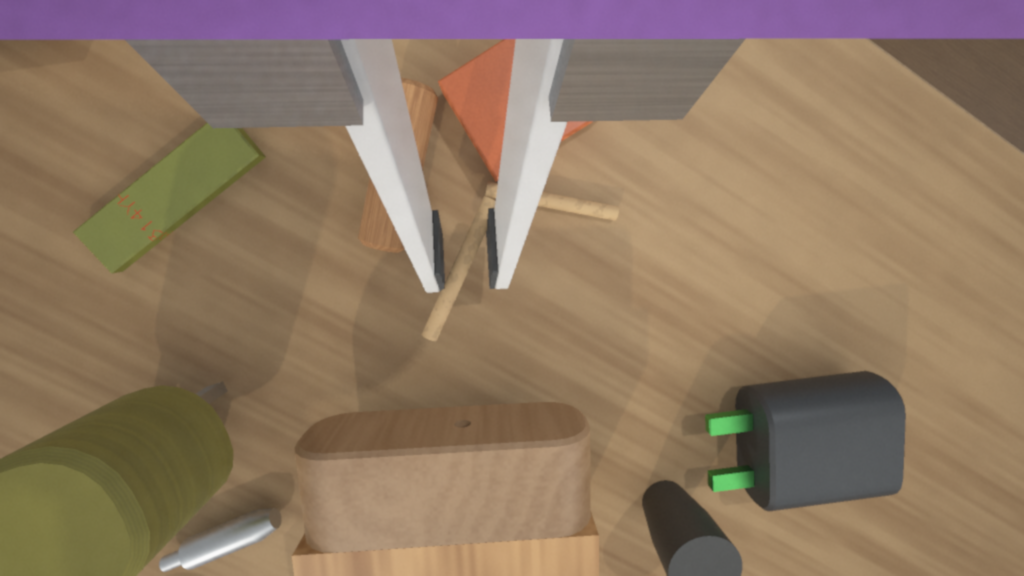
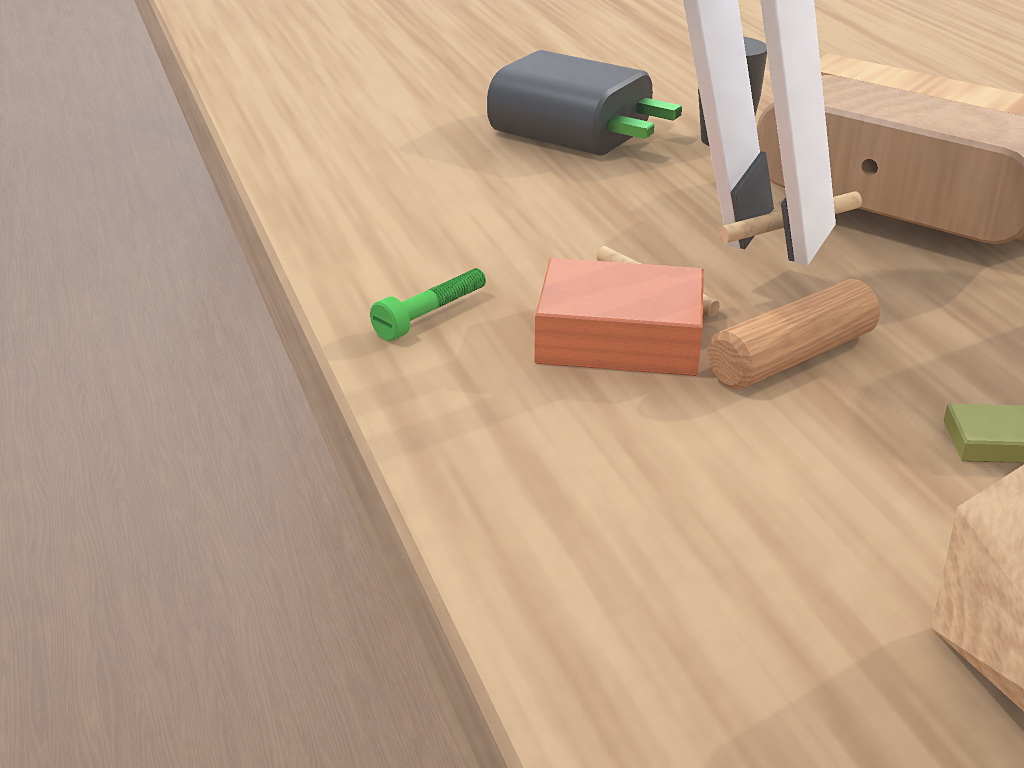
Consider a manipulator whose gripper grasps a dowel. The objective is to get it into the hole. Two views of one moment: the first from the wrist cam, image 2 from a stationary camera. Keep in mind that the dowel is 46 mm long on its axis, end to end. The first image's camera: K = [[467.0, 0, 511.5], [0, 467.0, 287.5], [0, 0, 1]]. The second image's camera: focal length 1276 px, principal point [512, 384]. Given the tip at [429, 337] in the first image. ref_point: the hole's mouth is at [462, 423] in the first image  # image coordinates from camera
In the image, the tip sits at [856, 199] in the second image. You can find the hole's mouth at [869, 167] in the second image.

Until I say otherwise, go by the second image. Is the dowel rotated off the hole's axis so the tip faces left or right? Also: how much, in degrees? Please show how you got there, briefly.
Tip at [856, 199]
30 mm back along its center line: [770, 222]
If it were straight, that would be at [810, 234]
The difference has a component of 46.5 px left
At about 3.4 px/mm, that's 46.5 / 3.4 = 13.7 mm
Its back end leans asin(13.7 / 30) = 27° that way, so its tip points right
Final answer: right, 27°
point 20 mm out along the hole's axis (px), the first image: [459, 363]
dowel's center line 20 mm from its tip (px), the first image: [456, 278]
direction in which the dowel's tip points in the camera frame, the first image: [-0.42, 0.90, 0.09]
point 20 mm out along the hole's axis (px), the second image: [841, 187]
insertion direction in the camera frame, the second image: [0.60, -0.42, 0.68]
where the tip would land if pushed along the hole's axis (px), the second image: [896, 168]
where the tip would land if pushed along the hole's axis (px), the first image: [435, 427]
